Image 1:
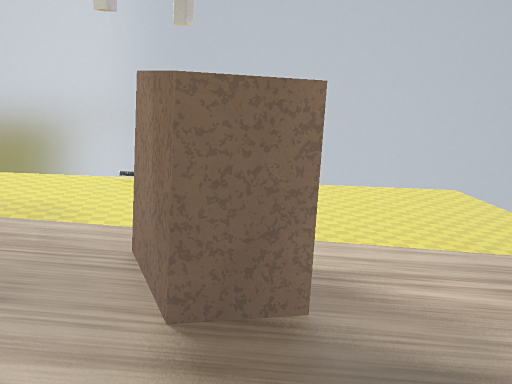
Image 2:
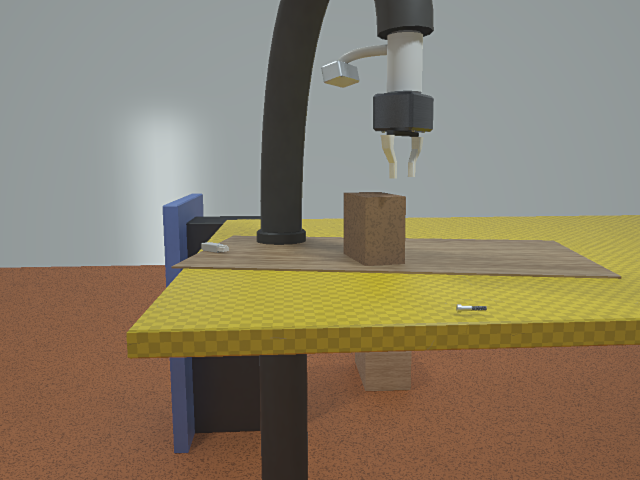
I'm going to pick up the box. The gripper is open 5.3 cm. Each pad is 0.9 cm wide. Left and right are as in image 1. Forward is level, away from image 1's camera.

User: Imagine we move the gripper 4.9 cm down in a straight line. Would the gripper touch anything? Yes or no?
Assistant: No
